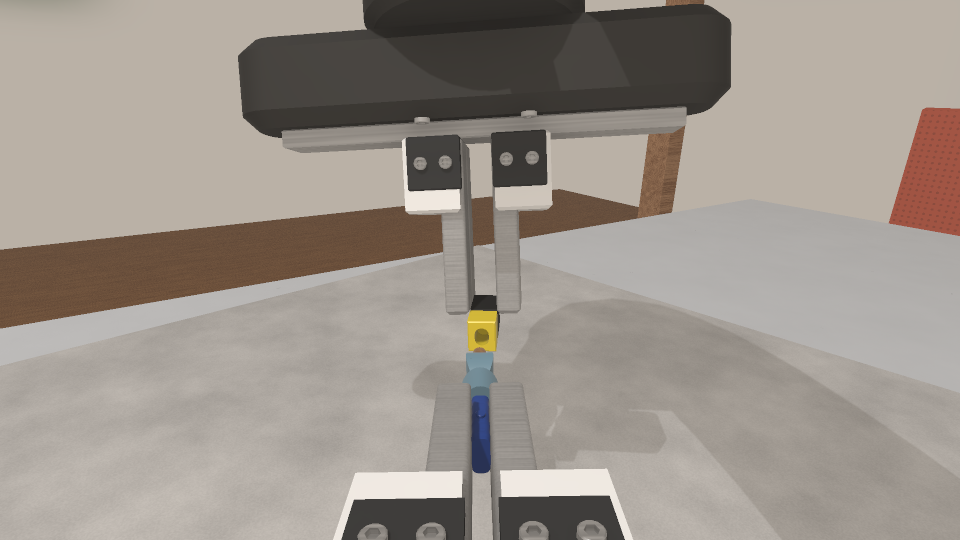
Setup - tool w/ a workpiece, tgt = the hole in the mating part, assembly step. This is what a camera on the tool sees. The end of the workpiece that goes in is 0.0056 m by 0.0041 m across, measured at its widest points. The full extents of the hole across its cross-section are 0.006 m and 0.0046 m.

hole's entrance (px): [481, 337]
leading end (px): [479, 355]
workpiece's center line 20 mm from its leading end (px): [480, 389]
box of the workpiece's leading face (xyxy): [472, 346, 486, 363]
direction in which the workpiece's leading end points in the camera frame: [-0.01, -0.30, 0.96]
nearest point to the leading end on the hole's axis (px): [479, 350]
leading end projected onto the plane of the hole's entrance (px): [482, 341]
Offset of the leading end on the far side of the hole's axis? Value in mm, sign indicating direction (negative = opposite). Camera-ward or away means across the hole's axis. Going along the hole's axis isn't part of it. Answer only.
1
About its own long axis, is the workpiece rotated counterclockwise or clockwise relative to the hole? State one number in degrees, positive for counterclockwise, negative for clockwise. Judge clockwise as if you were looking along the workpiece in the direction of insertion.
-1
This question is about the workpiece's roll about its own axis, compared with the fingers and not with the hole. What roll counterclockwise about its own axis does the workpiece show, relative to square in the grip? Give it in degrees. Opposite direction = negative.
0
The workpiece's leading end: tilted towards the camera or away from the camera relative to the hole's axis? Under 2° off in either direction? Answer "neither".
away
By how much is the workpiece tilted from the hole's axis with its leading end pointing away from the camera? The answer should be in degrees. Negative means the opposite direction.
3
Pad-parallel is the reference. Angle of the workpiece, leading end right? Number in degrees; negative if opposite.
0
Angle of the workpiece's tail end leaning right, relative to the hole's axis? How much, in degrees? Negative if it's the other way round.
5
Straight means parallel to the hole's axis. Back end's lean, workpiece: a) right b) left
a
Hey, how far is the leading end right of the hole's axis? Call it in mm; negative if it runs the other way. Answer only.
0
